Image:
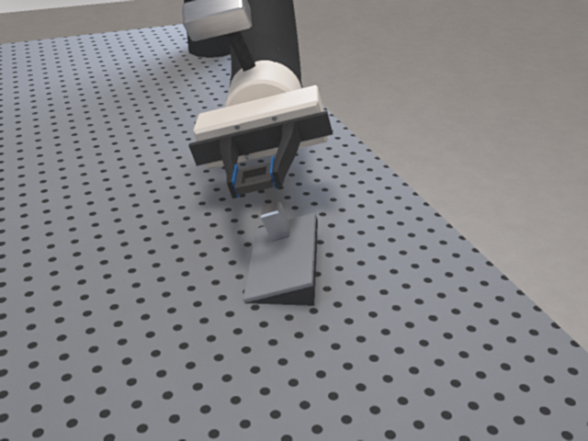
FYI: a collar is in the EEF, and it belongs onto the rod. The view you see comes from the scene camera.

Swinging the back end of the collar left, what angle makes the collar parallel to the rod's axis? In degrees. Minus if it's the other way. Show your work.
Leading end at [256, 182]
10 mm back along its center line: [252, 171]
If it were straight, that would be at [251, 171]
The difference has a component of 1.1 px right
At about 1.27 px/mm, that's 1.1 / 1.27 = 0.9 mm
Its back end leans asin(0.9 / 10) = 5° that way, so its leading end points left
So: 5
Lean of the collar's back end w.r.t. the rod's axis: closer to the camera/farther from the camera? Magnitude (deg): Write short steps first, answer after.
Leading end at [256, 182]
10 mm back along its center line: [252, 171]
If it were straight, that would be at [251, 171]
The difference has a component of 0.2 px closer to the camera
At about 0.54 px/mm, that's 0.2 / 0.54 = 0.4 mm
Its back end leans asin(0.4 / 10) = 2° that way, so its leading end points farther from the camera
So: closer, 2°
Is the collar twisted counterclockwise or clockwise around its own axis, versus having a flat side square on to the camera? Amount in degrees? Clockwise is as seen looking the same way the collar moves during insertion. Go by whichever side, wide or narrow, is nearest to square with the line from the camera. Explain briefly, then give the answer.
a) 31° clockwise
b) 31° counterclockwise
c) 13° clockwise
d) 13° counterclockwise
Across its leading end, its midline runs from [238, 186] to [274, 178]
Square to the camera, that would run from [239, 188] to [273, 176]
So it's rolled about 13° clockwise
So: c
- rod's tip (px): [270, 208]
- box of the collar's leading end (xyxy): [237, 169, 274, 195]
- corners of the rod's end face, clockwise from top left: [263, 206], [278, 202], [277, 210], [261, 215]
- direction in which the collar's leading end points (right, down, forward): [0.25, 0.81, 0.53]
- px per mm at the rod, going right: 1.2
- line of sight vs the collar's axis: 62°
